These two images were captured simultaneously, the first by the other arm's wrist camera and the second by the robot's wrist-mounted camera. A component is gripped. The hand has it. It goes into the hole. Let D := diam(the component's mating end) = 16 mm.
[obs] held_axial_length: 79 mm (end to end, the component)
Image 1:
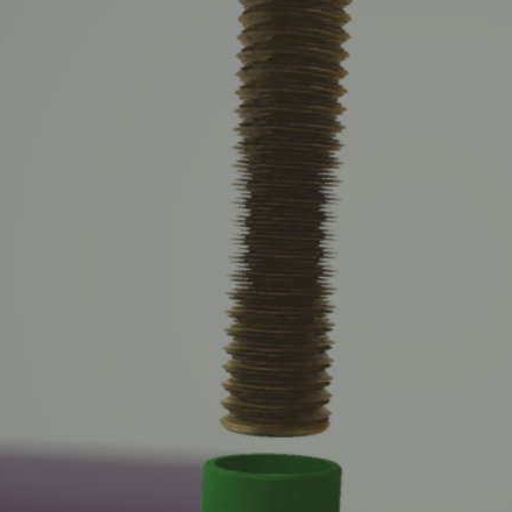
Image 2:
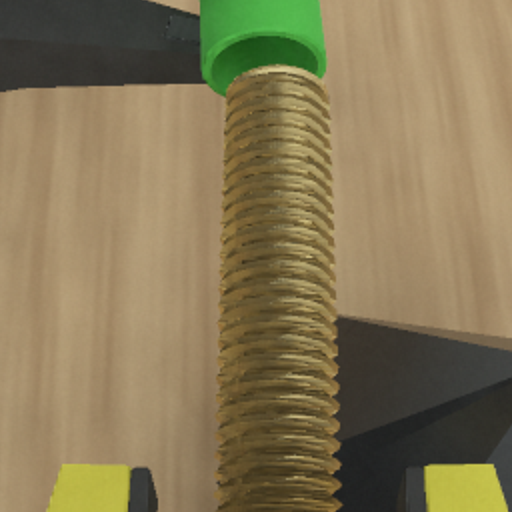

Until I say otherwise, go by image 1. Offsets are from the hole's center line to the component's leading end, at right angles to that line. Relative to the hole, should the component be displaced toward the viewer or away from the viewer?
Toward the viewer

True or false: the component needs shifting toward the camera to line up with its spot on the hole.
True

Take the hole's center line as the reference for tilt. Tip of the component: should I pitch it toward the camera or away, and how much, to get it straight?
Toward, 4°

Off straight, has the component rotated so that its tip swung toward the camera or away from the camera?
Away from the camera
